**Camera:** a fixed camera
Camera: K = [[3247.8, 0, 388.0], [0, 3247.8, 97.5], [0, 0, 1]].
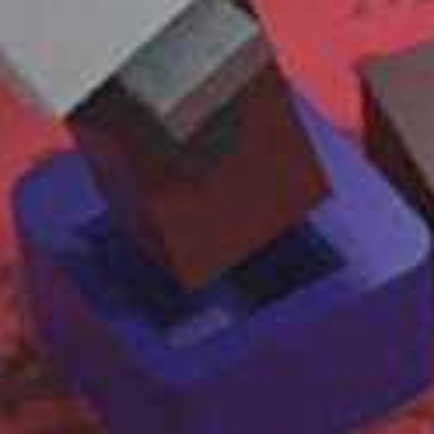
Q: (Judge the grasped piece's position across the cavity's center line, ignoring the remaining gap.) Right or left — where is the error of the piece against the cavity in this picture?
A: Right
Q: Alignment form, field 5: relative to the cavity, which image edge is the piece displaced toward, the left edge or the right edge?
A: Right edge
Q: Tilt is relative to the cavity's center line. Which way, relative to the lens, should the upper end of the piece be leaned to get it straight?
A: Toward the lens
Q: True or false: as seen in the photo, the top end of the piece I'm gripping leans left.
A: True
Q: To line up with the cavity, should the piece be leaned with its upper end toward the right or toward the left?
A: Its upper end should be leaned toward the right.
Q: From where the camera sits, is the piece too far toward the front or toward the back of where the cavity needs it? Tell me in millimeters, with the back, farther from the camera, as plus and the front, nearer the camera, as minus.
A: +1.3 mm
